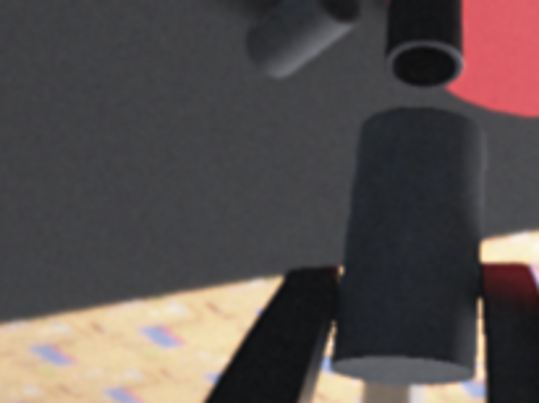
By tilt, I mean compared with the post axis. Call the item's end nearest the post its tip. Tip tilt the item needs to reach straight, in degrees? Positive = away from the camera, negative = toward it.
+10.4°
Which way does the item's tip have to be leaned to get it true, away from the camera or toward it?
Away
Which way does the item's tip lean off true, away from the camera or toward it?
Toward
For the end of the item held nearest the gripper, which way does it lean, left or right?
left
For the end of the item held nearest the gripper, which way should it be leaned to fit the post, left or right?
right
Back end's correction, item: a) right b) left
a
